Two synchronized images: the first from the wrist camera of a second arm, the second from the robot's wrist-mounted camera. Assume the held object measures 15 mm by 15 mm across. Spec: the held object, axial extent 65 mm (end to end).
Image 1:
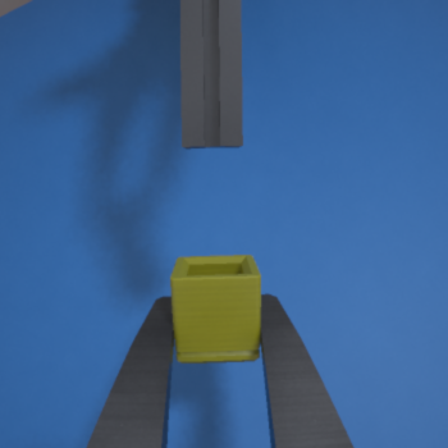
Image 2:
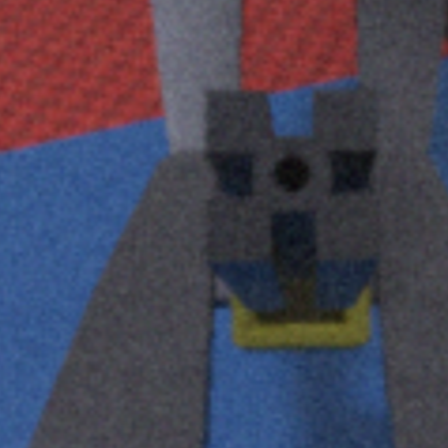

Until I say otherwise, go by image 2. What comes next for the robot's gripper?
It's lined up and straight, so guide it straight in.

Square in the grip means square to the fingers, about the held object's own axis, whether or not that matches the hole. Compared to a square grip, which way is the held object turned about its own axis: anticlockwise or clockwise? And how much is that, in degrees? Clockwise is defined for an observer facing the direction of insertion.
0°
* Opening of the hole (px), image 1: (215, 265)
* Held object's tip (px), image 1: (212, 147)
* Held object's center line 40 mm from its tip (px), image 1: (210, 8)
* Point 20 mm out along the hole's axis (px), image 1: (213, 194)
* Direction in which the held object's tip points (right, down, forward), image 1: [0.01, 0.93, 0.36]
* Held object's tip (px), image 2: (298, 256)
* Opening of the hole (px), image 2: (300, 277)
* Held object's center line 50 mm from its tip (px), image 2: (294, 200)
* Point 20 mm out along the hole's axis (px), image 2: (299, 265)
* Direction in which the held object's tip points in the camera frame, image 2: [-0.03, 0.17, 0.98]
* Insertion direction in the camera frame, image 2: [-0.04, 0.17, 0.98]
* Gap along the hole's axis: 32.7 mm
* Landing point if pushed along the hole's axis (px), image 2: (299, 277)
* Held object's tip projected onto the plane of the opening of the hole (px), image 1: (215, 265)
